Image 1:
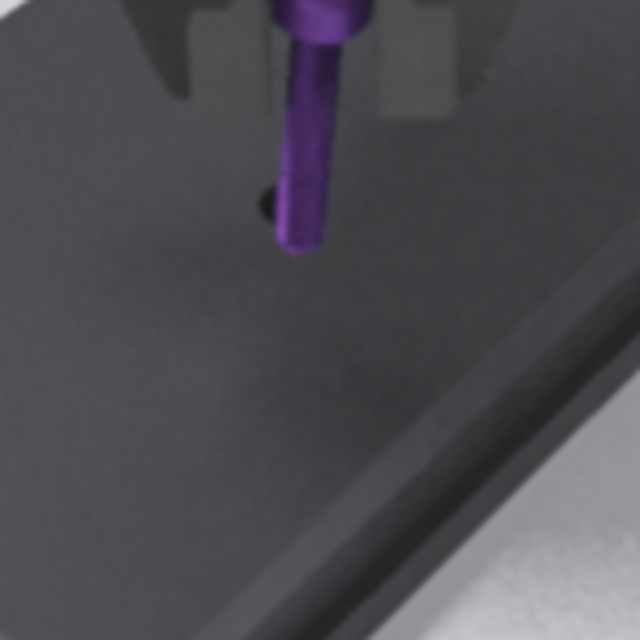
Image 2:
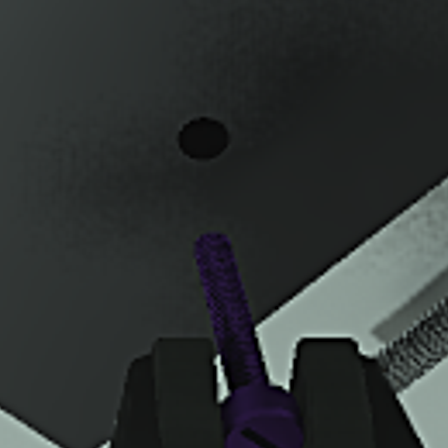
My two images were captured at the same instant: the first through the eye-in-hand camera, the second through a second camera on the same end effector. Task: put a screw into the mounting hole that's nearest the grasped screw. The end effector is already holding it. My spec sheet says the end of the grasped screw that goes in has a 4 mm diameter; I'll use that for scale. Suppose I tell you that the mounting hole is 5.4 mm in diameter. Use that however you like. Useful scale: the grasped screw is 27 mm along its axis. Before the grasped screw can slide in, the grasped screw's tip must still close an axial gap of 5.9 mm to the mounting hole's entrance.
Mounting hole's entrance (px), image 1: [290, 203]
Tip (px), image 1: [299, 236]
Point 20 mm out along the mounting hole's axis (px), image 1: [283, 21]
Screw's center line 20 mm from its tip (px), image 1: [316, 45]
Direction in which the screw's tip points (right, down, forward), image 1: [-0.08, 0.71, 0.70]
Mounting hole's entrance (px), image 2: [203, 139]
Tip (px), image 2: [211, 245]
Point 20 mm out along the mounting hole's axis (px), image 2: [221, 263]
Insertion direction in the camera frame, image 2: [0.00, -0.49, 0.87]
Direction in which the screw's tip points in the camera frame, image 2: [-0.08, -0.49, 0.87]
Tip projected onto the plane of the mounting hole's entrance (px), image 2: [207, 210]
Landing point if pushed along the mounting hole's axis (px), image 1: [300, 287]
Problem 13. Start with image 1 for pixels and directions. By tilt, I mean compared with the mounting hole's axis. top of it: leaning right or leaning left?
right
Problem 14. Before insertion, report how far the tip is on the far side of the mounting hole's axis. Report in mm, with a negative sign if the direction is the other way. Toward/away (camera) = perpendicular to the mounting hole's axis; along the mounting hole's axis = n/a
-9.3
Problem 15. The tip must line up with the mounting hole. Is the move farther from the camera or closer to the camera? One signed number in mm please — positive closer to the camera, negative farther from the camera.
-9.3
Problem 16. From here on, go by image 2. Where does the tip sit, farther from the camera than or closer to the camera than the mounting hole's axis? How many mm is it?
Farther, 9.3 mm
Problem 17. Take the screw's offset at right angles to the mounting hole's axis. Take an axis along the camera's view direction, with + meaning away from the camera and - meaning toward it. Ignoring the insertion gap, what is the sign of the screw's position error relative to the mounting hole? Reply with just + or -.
+
